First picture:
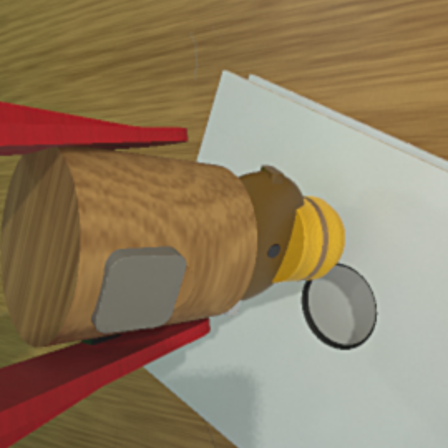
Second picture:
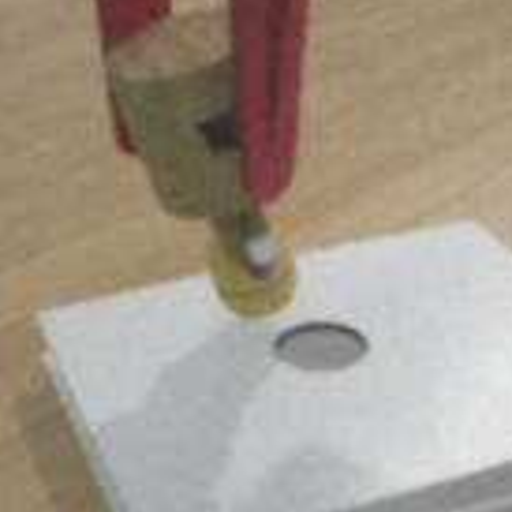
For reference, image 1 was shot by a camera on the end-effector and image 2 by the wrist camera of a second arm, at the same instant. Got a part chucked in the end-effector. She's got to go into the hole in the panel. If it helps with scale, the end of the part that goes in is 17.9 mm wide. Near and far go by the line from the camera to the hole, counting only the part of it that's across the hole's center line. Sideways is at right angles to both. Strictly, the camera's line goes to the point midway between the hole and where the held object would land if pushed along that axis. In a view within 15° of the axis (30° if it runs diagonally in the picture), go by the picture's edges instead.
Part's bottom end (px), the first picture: [320, 237]
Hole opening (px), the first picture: [337, 306]
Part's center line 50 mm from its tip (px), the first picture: [102, 241]
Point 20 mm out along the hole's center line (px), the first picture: [286, 329]
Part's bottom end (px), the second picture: [261, 298]
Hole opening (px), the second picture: [321, 346]
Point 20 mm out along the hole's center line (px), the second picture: [320, 260]
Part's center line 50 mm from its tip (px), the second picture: [196, 89]
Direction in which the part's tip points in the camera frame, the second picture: [0.16, 0.74, 0.65]
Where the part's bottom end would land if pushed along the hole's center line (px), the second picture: [262, 319]
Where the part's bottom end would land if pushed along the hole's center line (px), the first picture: [333, 234]

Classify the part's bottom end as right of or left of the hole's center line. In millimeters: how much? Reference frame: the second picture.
Left, 12.2 mm

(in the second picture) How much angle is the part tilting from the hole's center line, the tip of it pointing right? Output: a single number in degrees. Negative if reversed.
13

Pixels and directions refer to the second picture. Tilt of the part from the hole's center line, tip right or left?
Right

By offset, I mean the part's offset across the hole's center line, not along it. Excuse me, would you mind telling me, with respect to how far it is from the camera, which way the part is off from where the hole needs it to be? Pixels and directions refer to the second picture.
Too far from the camera

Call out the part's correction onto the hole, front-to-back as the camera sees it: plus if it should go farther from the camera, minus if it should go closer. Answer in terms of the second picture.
-11.0 mm

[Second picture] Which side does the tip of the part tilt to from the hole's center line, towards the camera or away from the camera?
Away

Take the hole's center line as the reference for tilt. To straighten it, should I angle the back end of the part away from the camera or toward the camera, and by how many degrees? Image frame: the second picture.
Away from the camera, 5 degrees

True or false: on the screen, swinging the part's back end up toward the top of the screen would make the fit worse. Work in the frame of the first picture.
True
